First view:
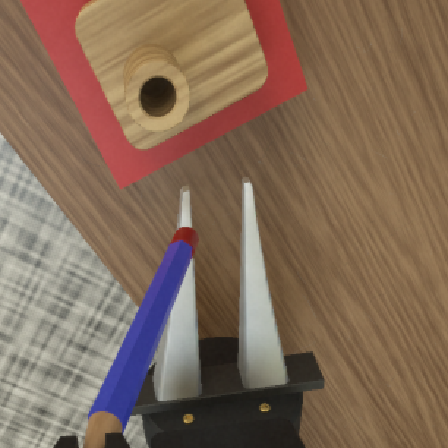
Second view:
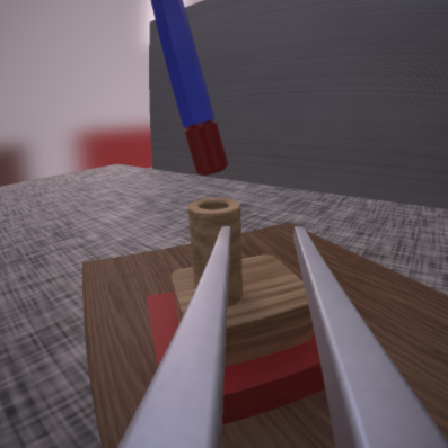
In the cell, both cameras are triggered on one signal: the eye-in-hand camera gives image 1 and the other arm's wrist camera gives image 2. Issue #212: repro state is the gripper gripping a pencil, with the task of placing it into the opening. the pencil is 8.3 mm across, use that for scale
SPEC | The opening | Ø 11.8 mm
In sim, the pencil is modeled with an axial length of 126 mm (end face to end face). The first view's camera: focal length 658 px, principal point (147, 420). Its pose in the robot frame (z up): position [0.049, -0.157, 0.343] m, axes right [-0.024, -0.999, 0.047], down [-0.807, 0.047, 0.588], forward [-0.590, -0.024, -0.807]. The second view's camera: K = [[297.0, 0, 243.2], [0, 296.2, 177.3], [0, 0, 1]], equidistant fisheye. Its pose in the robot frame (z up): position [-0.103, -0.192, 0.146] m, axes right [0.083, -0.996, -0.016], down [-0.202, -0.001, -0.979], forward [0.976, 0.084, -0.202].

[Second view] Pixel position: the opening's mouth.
(214, 204)
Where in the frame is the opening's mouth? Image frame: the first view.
(158, 97)
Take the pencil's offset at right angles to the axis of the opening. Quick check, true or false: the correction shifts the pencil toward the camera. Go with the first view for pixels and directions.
True
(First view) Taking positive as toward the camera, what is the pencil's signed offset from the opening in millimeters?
-39 mm
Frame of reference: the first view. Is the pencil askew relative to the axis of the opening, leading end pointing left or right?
Right
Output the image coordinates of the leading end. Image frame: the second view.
(213, 172)
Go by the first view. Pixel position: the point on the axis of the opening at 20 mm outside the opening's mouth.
(162, 110)
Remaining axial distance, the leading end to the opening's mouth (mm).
20 mm
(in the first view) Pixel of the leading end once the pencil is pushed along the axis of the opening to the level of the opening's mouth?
(181, 217)
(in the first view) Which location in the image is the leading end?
(186, 237)
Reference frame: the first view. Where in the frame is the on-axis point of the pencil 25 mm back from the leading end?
(173, 268)
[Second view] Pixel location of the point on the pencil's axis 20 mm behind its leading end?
(191, 94)
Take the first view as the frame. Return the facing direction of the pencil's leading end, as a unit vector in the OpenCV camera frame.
[0.20, -0.58, 0.79]
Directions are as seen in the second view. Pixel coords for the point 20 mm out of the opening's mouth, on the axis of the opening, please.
(212, 154)
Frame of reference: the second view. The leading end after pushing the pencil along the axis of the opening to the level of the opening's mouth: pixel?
(216, 246)
